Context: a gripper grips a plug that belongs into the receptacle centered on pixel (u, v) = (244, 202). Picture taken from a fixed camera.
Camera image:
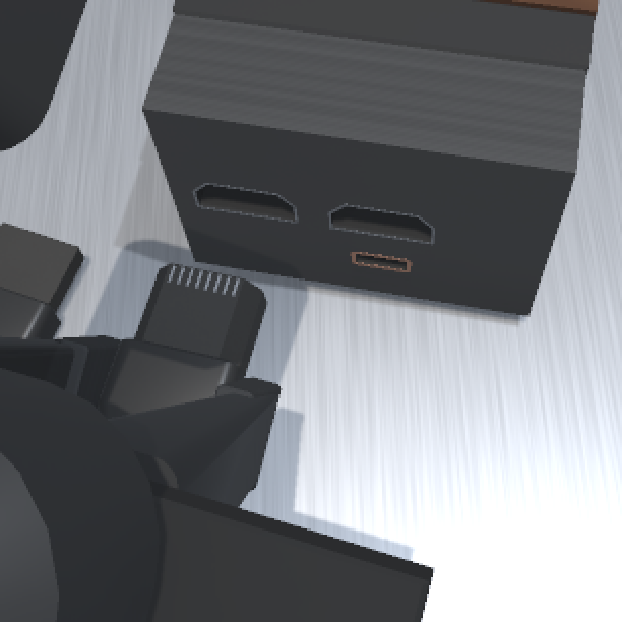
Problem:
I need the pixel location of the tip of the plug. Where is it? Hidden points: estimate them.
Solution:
[212, 281]
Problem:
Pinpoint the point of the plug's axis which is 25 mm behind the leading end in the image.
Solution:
[172, 398]
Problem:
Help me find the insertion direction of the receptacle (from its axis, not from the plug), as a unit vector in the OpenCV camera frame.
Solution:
[0.19, -0.86, 0.47]
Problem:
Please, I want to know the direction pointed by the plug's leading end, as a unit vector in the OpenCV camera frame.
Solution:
[0.25, -0.87, 0.44]
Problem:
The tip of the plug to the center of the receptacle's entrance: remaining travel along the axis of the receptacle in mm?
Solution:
26 mm
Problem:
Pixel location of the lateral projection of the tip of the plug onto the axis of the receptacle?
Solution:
[216, 306]
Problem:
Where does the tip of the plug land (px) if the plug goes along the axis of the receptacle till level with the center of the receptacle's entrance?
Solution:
[242, 172]
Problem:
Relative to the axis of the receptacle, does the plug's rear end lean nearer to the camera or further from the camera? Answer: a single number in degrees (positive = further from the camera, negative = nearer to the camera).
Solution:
2.7
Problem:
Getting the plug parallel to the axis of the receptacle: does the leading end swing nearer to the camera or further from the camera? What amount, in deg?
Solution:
further, 2.7°
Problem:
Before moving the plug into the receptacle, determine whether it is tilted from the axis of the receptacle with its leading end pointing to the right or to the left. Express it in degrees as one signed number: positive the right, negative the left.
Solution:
3.0
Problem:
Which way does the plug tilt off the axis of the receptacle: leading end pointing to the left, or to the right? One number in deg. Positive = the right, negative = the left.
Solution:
3.0
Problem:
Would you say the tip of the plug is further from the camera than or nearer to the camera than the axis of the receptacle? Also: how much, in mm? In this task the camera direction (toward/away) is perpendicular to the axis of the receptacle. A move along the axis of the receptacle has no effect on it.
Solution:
nearer, 13 mm
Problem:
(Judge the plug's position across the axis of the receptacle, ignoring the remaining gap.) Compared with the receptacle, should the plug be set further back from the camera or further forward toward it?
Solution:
Further back
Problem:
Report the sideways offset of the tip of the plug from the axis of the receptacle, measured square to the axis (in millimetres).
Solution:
14 mm
